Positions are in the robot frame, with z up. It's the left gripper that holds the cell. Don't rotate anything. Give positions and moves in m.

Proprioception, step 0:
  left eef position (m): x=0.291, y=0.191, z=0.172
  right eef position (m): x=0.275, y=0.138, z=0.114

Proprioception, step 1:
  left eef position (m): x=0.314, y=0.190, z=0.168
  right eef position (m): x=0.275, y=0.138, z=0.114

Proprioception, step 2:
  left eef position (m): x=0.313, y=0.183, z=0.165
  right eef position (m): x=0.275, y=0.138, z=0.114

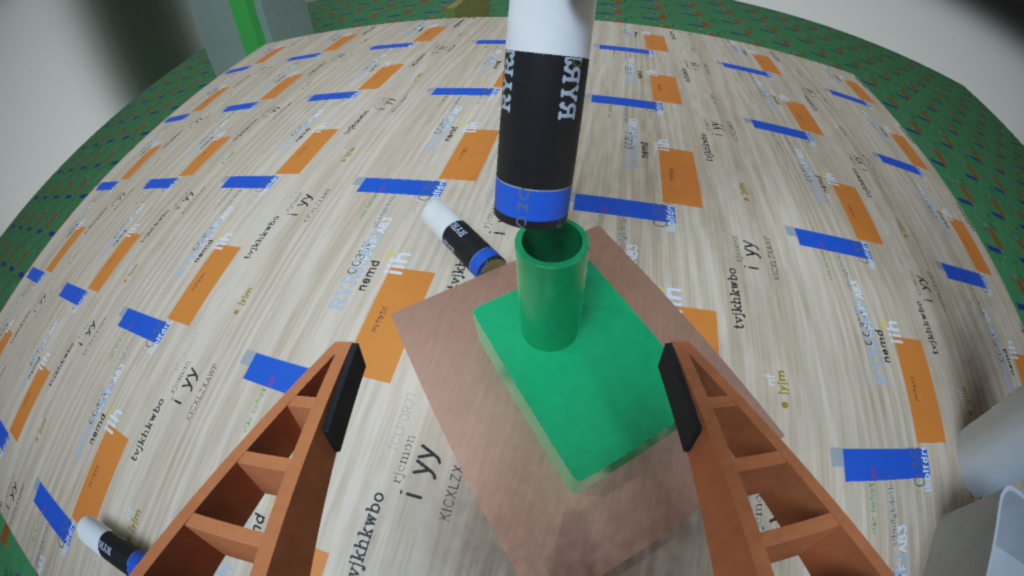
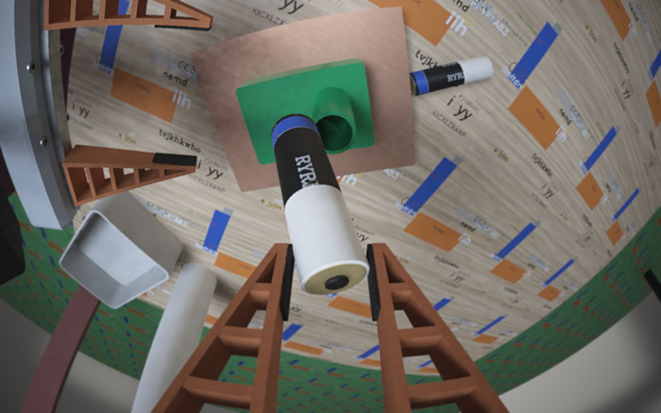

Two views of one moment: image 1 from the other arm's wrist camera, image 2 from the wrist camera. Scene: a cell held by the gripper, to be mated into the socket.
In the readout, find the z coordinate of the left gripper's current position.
0.165
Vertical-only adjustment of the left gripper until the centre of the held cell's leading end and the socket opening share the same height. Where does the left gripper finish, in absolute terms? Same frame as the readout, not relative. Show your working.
Now at x=0.313, y=0.183, z=0.165
Move by x=0.000, y=0.000, z=-0.028
x: 0.313 + 0.000 = 0.313
y: 0.183 + 0.000 = 0.183
z: 0.165 - 0.028 = 0.137
Final answer: x=0.313, y=0.183, z=0.137
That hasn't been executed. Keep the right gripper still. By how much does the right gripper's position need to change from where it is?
x=0.000, y=0.000, z=0.000
